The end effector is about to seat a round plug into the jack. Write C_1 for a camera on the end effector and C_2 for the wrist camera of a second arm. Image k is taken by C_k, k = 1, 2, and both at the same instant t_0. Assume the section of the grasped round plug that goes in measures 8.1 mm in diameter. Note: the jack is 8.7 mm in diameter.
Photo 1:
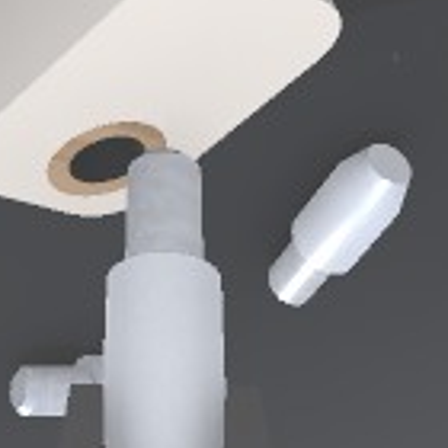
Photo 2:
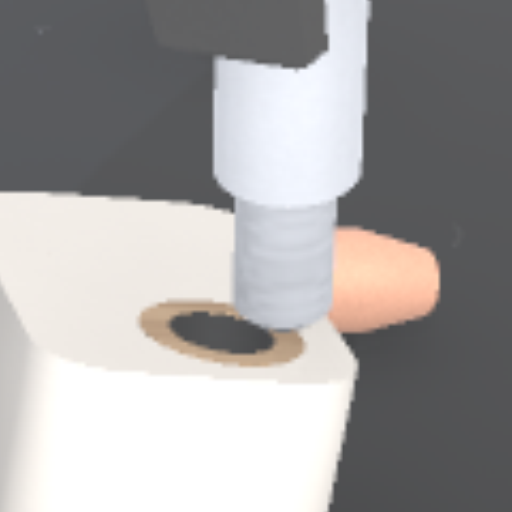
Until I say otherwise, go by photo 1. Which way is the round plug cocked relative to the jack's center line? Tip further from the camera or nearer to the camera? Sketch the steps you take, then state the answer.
If it were straight, the round plug would be seen about 59° from end-on
It's seen about 57° from end-on
Its back end leans 59 - 57 = 2° nearer to the camera, so its tip points further from the camera
=> further

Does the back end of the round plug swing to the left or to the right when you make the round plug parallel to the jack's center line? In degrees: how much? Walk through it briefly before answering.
Tip at (164, 162)
20 mm back along its center line: (164, 337)
If it were straight, that would be at (220, 331)
The difference has a component of 56.1 px to the left
At about 10.13 px/mm, that's 56.1 / 10.13 = 5.5 mm
Its back end leans asin(5.5 / 20) = 16° that way, so its tip points to the right
=> 16 degrees right

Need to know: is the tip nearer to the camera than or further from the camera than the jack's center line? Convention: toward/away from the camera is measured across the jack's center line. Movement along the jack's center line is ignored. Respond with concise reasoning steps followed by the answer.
Photo 1: tip at (164, 162), jack at (107, 159)
Photo 2: tip at (281, 312), jack at (221, 333)
Let g be the gap along the axis, d the offset away from photo 1's camera, and s the offset to the right in photo 1
s ≈ 5.8 mm
In photo 1 it looks 2.2 mm out along the axis: 0.85 g + 0.53 d - 0.01 s = 2.2
In photo 2 it looks 4.5 mm across the axis (right is positive): 0.95 d + 0.32 s = 4.5
Solving: g = 0.9 mm, d = 2.8 mm
=> further
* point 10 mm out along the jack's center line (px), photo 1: (131, 240)
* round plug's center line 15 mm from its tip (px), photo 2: (287, 157)
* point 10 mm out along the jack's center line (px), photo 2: (244, 218)
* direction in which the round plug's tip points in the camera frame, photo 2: [0.08, 0.80, 0.60]
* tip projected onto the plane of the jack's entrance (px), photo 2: (279, 323)
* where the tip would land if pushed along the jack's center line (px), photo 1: (161, 155)

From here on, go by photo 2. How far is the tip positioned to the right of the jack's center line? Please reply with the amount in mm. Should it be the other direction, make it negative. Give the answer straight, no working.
4.4
